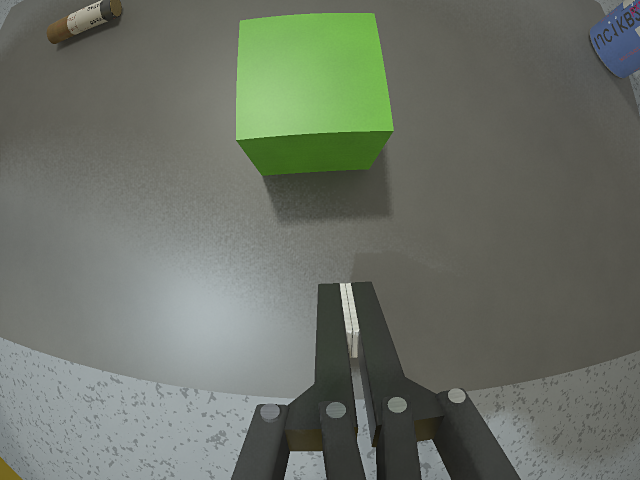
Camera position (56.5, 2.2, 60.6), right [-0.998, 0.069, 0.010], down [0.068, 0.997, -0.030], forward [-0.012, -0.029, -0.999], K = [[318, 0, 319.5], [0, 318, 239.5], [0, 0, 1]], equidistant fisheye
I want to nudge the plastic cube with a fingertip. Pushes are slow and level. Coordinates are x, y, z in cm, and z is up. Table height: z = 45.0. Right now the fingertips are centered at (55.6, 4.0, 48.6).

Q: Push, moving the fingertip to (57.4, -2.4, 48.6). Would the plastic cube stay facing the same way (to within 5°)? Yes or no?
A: No

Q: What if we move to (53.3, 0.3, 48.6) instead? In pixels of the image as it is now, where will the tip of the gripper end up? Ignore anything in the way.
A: (394, 196)

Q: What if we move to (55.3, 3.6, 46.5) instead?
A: (346, 280)

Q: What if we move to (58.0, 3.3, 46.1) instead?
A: (286, 276)
